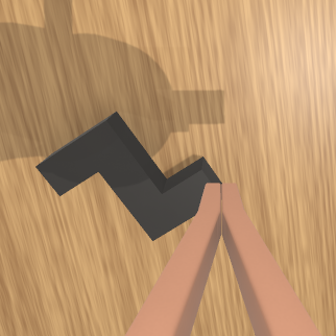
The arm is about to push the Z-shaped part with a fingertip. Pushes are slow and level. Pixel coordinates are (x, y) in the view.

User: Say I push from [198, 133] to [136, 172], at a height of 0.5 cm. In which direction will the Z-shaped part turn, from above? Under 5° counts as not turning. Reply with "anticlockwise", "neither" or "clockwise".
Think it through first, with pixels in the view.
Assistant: In the view, it goes mostly left.
The center of mass is at [134, 175].
The push's line passes through the center of mass.
Pushing left, through the center of mass, slides it with almost no turn.
Answer: neither
